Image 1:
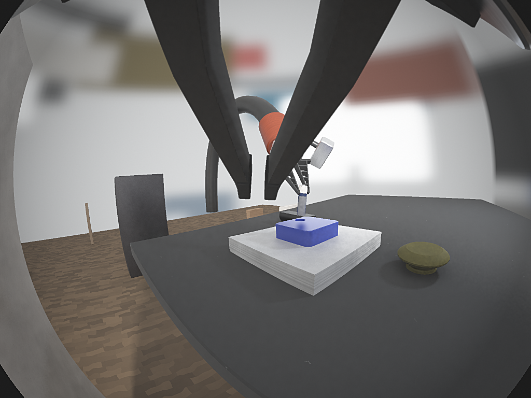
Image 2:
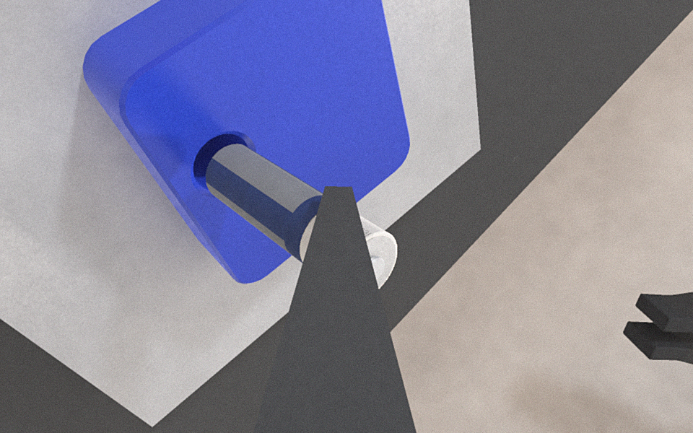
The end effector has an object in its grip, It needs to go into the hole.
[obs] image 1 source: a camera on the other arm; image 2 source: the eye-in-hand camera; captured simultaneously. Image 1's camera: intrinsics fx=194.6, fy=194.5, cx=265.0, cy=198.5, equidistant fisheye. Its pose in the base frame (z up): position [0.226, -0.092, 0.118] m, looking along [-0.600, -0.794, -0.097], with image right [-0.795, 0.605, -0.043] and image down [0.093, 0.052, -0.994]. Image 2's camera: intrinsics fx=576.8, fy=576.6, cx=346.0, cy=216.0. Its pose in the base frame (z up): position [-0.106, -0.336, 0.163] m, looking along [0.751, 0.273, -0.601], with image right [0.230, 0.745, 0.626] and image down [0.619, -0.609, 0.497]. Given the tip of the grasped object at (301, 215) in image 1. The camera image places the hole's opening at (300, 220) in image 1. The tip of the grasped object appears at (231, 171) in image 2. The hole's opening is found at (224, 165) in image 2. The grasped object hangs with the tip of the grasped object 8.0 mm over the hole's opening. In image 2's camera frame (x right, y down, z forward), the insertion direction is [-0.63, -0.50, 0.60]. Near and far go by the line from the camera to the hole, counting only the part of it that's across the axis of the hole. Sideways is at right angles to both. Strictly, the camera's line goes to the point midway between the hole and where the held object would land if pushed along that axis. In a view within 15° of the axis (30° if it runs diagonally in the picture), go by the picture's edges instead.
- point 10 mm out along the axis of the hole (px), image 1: (299, 214)
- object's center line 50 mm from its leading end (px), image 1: (303, 185)
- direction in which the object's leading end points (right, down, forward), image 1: [-0.06, 0.99, 0.09]
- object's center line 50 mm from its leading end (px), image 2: (371, 267)
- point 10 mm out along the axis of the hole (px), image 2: (245, 183)
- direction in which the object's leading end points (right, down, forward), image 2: [-0.65, -0.41, 0.64]
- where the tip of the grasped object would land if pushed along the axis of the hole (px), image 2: (215, 157)
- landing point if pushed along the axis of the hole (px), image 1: (301, 219)
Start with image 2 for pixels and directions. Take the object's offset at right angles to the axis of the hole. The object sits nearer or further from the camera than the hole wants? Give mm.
Nearer, 3.9 mm.
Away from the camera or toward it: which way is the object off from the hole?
toward
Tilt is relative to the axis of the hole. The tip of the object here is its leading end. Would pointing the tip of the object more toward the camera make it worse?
No
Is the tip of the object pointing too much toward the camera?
No
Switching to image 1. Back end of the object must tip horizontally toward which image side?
Left
